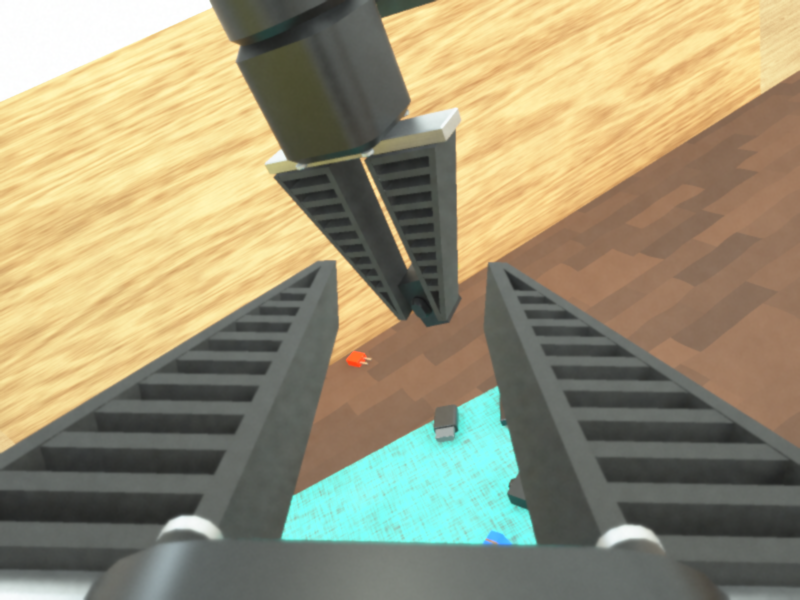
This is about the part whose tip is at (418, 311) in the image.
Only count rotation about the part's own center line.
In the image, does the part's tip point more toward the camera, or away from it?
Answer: Toward
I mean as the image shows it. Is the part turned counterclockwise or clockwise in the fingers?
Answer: Counterclockwise
